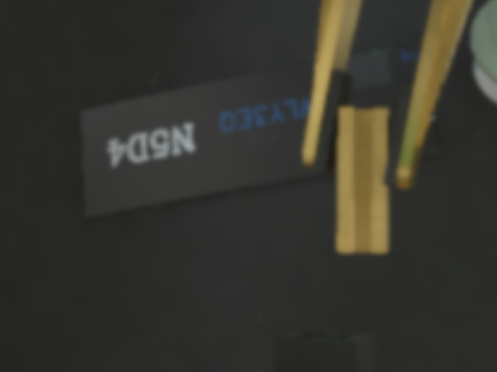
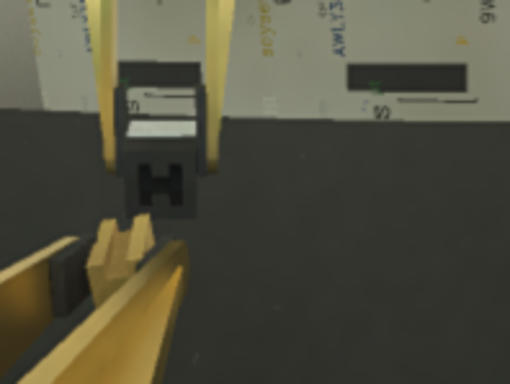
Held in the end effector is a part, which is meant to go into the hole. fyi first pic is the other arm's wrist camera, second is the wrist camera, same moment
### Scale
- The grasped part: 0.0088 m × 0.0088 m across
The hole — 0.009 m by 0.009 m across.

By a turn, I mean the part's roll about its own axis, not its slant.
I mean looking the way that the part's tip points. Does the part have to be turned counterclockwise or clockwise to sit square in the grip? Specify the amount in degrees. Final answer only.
clockwise, 7°

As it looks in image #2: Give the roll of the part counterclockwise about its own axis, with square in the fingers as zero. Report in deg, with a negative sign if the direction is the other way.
7

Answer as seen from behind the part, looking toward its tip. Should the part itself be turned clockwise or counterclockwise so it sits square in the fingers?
clockwise
